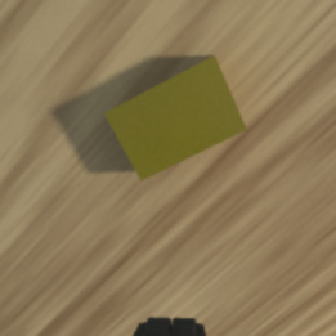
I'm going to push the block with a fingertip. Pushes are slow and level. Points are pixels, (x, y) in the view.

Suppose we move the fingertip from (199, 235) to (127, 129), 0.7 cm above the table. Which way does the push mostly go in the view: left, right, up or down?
up

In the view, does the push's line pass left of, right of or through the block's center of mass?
Left of it

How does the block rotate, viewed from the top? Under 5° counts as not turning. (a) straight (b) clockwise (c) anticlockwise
b
